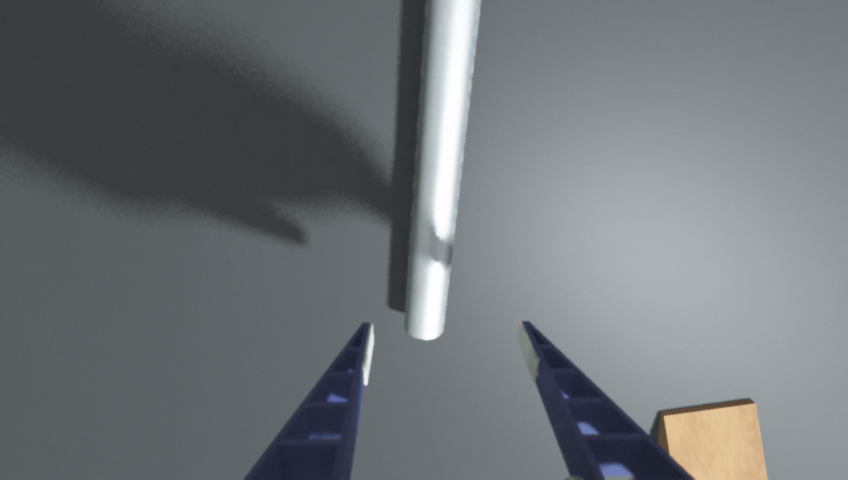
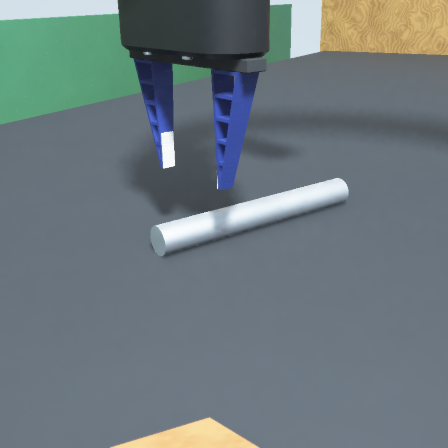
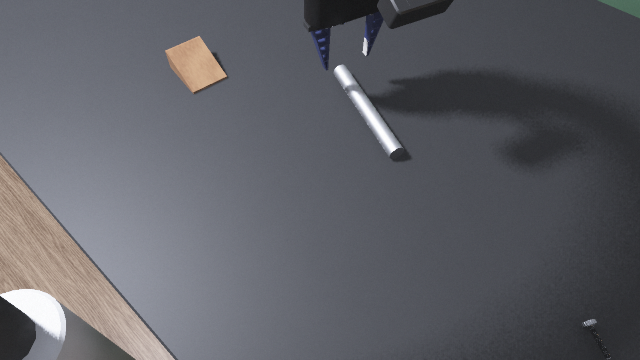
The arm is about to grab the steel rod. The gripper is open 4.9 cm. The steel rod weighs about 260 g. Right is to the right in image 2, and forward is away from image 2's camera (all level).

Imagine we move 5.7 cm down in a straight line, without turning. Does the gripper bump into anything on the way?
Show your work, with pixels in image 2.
Path of the gripper's tip: (194, 176) to (198, 269)
Height above the table: 4.3 cm to -1.4 cm
After 4.3 cm, a finger hits the table at (178, 234).
Answer: Yes.
